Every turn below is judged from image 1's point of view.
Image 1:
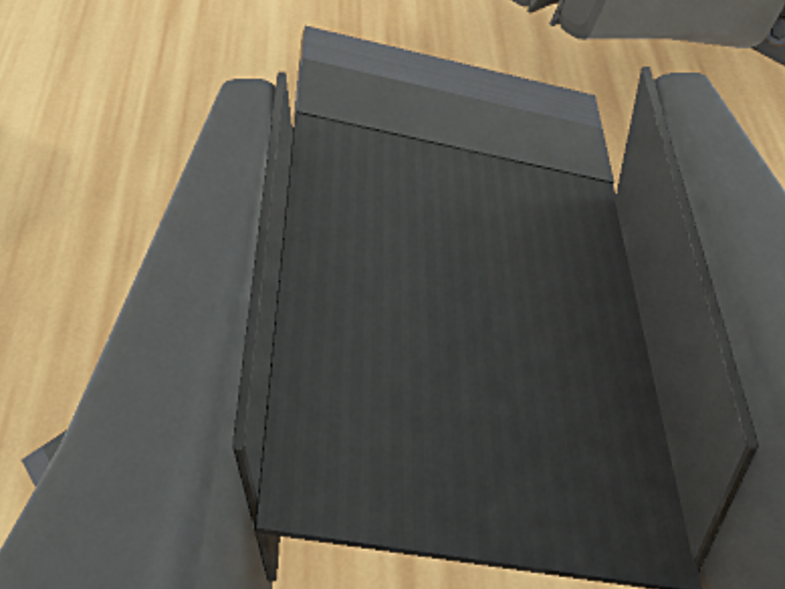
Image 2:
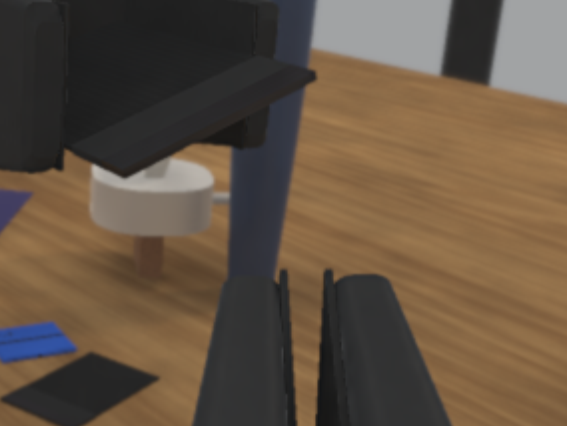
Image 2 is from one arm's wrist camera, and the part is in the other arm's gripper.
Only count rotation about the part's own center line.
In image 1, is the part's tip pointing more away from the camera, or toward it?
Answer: Away
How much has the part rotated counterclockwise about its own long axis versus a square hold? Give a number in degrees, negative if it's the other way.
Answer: -19
